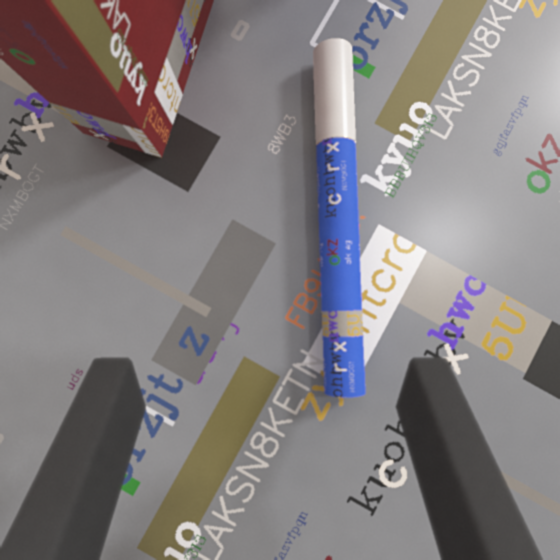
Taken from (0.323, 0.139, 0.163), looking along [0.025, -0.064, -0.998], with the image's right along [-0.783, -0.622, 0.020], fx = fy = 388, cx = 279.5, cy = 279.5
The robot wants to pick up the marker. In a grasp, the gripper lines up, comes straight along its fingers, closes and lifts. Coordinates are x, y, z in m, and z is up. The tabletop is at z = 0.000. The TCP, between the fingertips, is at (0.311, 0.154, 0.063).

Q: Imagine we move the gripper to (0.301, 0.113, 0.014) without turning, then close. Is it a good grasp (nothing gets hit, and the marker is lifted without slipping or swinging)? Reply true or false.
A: true
